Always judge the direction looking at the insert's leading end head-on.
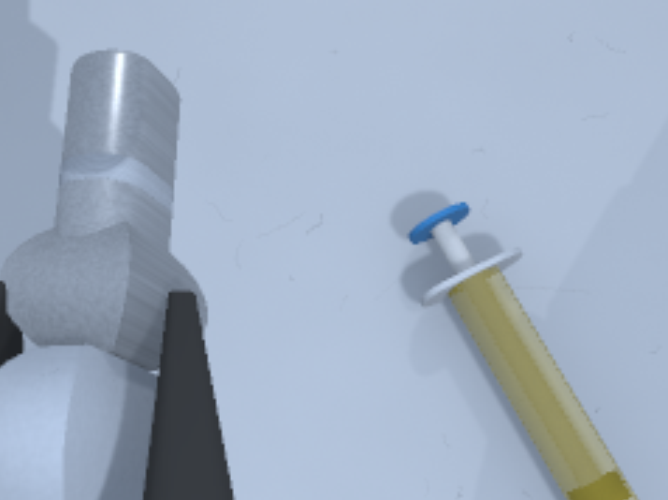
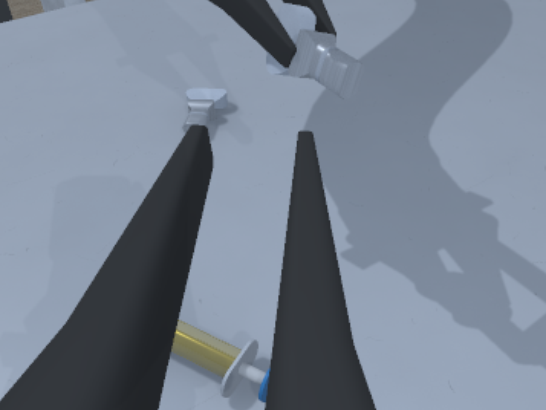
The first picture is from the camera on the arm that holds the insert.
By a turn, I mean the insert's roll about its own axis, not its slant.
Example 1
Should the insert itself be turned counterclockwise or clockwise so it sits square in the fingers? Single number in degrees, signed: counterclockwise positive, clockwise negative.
+23

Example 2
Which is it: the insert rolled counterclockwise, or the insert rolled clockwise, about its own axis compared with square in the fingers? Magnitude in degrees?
23° clockwise
